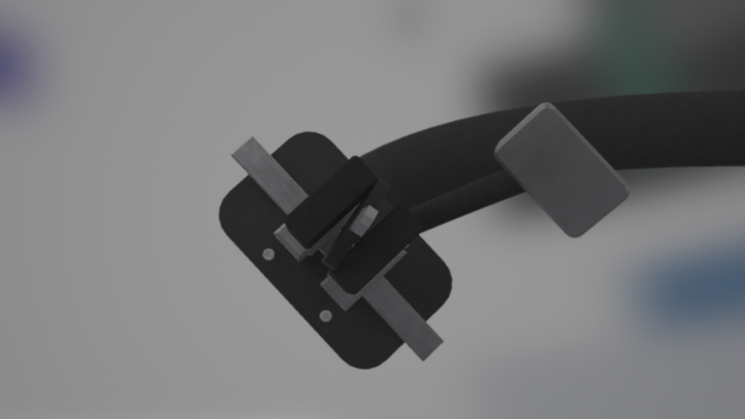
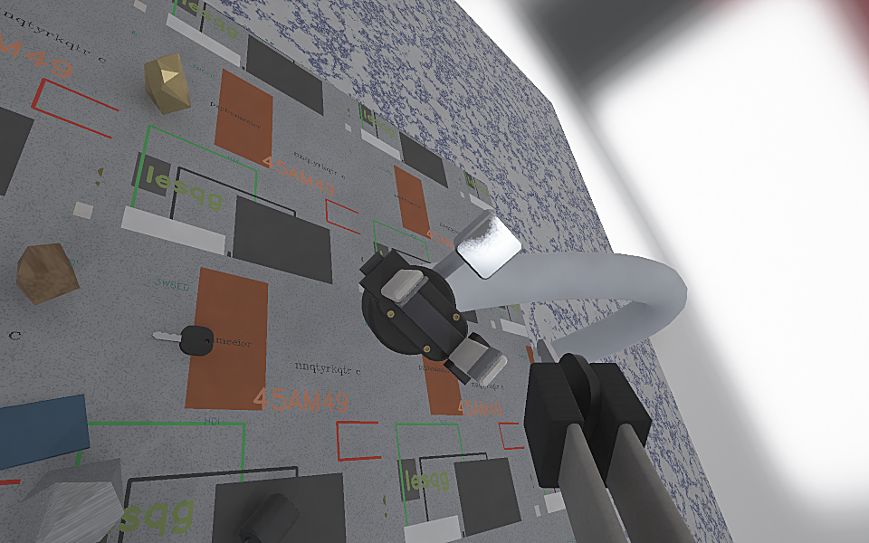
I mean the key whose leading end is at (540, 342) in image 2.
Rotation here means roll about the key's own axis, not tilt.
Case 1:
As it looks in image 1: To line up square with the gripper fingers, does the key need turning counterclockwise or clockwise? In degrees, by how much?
Clockwise, 13°
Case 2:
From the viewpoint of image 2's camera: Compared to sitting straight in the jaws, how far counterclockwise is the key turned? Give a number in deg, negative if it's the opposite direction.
-13
